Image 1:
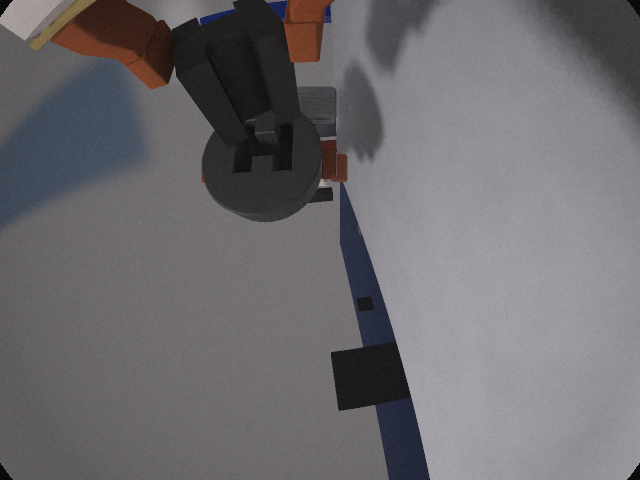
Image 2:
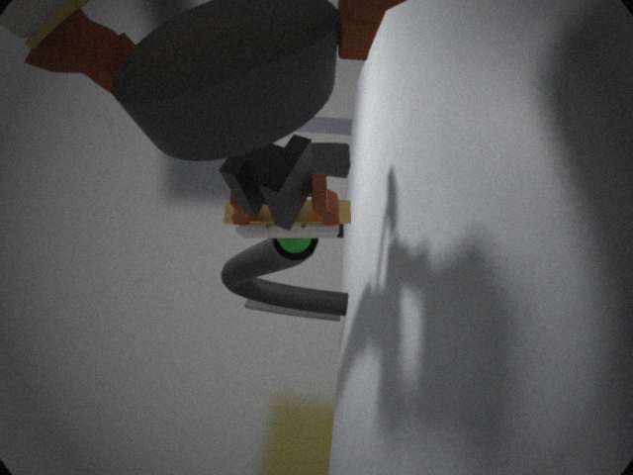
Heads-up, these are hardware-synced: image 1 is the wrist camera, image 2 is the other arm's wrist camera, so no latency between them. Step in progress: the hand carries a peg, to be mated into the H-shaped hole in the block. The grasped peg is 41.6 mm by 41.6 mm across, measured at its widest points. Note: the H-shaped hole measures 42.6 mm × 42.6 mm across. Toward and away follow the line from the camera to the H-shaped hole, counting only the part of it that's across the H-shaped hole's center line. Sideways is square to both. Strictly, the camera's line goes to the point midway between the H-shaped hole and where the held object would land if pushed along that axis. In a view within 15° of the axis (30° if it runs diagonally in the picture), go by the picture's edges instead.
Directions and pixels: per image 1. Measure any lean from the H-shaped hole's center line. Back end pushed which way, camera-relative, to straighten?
Toward the camera.
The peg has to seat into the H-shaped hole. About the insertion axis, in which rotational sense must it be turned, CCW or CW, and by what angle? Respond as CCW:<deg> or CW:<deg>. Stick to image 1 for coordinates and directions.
CW:24.2
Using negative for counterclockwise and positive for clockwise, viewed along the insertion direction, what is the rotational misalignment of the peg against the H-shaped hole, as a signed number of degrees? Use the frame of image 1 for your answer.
-24.2°
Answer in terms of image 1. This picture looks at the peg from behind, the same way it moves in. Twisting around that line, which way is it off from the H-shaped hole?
Counterclockwise.
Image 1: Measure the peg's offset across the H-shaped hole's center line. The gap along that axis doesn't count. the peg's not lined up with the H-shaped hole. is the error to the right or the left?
to the right
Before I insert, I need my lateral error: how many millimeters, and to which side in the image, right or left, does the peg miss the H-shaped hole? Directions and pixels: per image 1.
4.5 mm, right
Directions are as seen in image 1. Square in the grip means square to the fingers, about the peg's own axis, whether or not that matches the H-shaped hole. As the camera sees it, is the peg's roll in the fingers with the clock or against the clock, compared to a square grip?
against the clock
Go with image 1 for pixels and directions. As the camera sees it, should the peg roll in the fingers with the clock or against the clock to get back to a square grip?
with the clock
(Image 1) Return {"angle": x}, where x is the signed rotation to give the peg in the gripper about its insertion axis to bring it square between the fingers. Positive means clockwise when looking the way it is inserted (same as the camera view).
{"angle": 24.2}
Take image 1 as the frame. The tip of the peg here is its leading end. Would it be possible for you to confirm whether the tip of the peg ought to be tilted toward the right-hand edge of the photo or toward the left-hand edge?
It ought to be tilted toward the right-hand edge.
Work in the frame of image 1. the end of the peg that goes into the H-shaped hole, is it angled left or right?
left
